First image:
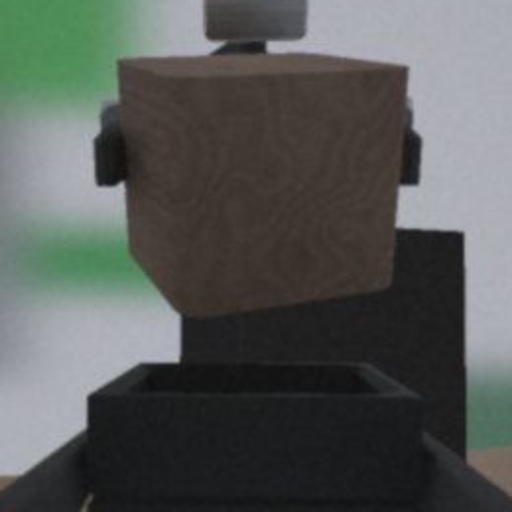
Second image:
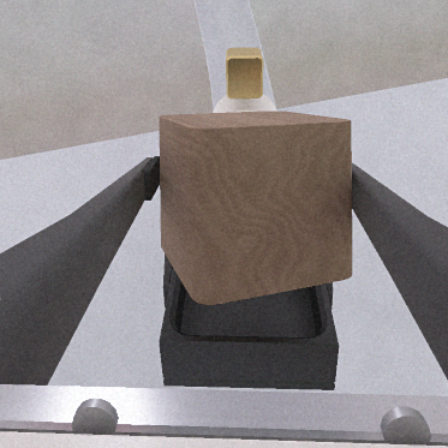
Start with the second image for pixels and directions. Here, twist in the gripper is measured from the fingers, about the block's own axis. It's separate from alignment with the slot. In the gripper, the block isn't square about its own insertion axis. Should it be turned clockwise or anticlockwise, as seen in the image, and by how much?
clockwise, 23°
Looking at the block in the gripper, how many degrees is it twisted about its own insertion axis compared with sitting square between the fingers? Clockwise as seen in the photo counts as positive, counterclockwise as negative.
-23°
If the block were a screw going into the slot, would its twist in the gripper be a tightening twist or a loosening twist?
It would be a loosening twist of 23 degrees.
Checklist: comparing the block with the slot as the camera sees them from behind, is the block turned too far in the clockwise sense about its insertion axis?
No
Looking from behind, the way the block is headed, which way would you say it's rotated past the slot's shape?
Counterclockwise.
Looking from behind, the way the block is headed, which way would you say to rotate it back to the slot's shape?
Clockwise.
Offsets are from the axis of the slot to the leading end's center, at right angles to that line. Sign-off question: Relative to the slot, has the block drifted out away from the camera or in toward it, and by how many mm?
In toward the camera, 19.2 mm
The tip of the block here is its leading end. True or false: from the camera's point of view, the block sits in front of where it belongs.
True
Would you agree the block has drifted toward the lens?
Yes
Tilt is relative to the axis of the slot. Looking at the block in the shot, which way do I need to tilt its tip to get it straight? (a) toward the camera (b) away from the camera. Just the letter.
b
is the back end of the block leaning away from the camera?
yes
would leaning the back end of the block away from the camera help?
no
